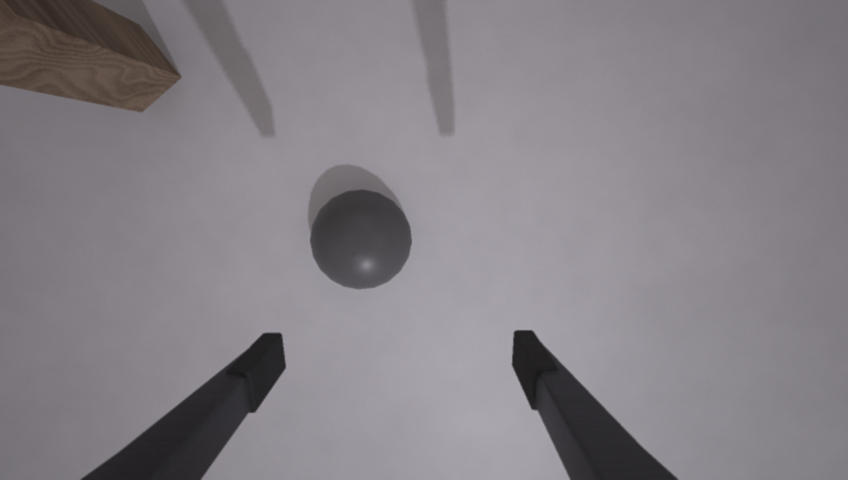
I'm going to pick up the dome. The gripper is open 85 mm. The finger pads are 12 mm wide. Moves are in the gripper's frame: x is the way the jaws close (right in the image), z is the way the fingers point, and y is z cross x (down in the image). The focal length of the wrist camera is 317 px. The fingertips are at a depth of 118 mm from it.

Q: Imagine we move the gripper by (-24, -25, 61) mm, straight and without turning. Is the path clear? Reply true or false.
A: true

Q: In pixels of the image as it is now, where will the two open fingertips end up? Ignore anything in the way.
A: (283, 247) and (438, 245)

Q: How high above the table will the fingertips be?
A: 21 mm

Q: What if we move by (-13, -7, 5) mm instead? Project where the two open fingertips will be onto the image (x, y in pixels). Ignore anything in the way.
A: (255, 327) and (476, 325)

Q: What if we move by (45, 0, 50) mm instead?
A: (410, 296) and (571, 294)

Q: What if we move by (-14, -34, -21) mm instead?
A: (190, 287) and (488, 284)

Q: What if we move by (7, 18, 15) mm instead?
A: (319, 367) and (515, 365)

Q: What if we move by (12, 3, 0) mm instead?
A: (317, 356) and (543, 354)

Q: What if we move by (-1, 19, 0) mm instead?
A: (288, 394) and (507, 392)

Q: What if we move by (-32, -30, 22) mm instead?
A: (223, 258) and (425, 256)
